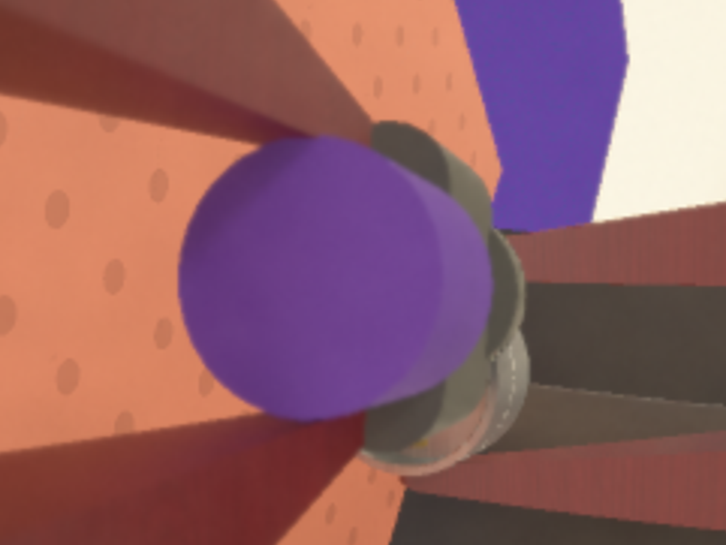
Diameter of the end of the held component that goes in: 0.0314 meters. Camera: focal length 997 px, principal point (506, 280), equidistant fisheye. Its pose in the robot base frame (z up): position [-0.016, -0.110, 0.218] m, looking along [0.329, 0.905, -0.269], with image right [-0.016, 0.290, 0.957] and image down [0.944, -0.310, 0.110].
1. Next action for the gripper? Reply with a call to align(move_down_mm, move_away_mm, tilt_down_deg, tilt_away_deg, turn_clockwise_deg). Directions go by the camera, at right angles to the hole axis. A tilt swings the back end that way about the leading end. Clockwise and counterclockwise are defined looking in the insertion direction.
align(15.4, 13.0, 1, 7, 0)

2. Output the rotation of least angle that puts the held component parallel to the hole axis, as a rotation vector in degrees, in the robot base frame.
[7, -2, 2]

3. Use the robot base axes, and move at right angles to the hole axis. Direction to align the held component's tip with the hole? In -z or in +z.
-z

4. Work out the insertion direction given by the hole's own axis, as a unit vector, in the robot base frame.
[0.32, 0.95, 0.01]

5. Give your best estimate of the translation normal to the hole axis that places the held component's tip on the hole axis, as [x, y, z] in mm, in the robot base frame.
[17.2, -5.7, -9.0]

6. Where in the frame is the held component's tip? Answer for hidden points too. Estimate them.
(446, 293)

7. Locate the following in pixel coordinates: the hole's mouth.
(403, 378)

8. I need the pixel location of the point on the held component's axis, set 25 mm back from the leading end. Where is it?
(414, 289)

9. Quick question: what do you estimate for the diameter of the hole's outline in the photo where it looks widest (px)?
177

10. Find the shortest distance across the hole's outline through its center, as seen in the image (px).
162

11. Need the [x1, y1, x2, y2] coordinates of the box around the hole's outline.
[324, 289, 487, 465]

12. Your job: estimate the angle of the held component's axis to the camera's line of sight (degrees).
12.5

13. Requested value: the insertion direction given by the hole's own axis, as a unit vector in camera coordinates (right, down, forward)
[0.28, 0.01, 0.96]

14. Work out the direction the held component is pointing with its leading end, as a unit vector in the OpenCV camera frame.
[0.16, 0.04, 0.99]

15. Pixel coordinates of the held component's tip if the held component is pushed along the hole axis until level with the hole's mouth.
(454, 293)

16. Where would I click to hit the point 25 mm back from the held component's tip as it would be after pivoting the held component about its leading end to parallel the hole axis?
(397, 294)

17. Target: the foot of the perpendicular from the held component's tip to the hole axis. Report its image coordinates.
(394, 379)
